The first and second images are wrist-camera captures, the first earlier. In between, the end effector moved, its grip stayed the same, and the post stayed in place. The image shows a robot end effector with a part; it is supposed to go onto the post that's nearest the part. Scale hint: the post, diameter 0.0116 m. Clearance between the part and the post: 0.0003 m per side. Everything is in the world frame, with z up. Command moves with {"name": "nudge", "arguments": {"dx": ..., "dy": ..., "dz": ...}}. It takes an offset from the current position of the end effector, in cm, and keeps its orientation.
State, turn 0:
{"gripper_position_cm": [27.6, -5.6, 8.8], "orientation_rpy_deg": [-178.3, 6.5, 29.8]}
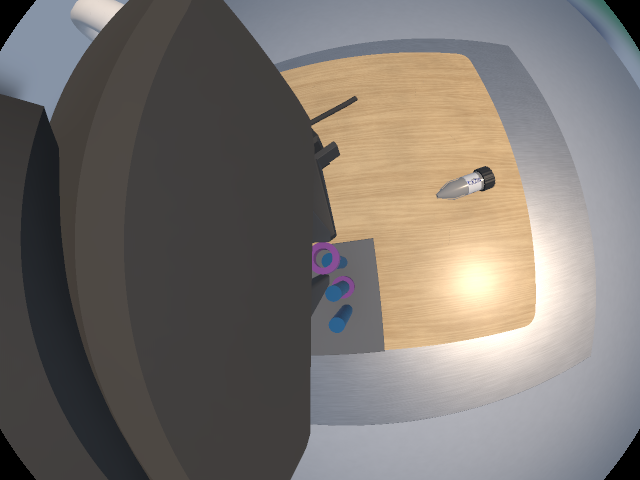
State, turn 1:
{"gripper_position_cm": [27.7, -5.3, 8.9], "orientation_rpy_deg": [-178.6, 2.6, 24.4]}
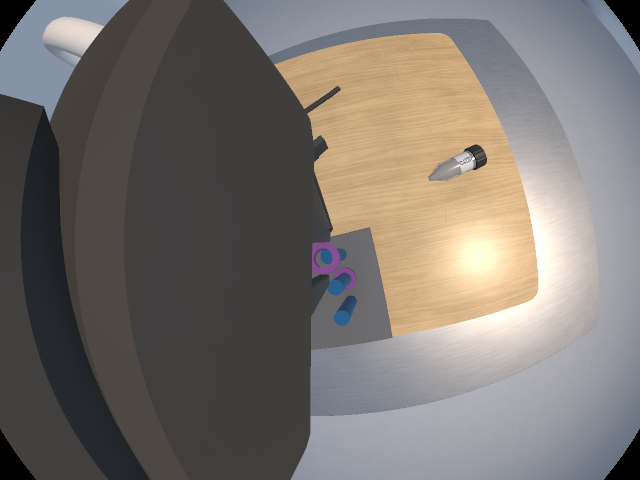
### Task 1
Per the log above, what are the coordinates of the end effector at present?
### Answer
[27.7, -5.3, 8.9]
